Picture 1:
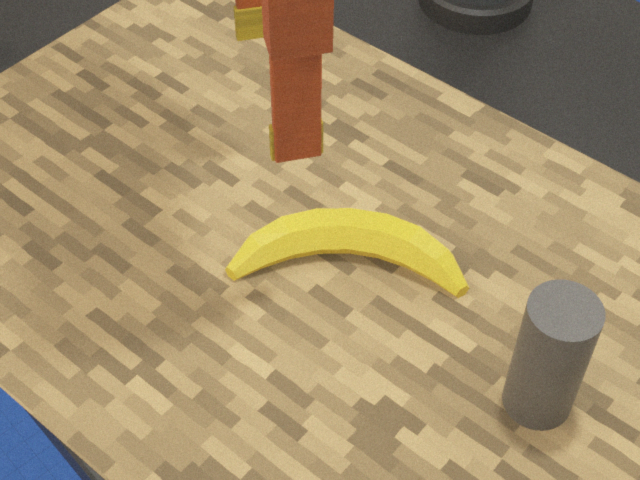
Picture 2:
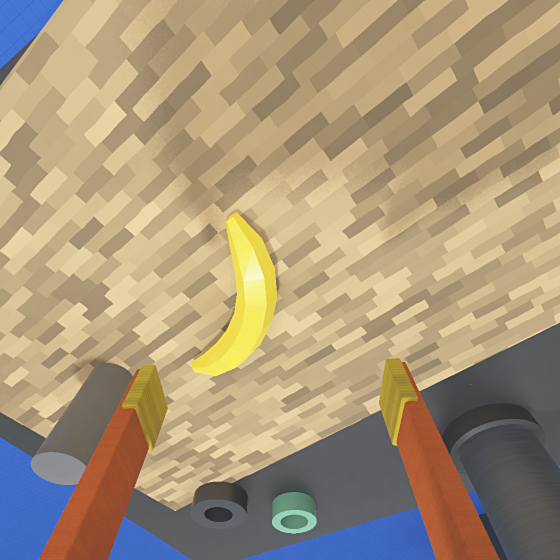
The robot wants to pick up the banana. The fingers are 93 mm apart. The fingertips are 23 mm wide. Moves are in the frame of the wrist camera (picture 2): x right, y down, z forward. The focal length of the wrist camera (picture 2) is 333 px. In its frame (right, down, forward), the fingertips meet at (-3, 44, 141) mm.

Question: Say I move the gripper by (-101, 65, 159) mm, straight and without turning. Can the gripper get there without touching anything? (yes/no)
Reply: no

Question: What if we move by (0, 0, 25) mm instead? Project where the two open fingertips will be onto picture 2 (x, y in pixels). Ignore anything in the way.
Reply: (180, 370) and (366, 365)

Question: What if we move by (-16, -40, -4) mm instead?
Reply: (119, 293) and (345, 286)

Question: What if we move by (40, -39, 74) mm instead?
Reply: (264, 290) and (409, 286)

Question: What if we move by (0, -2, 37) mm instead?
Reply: (186, 361) and (360, 356)
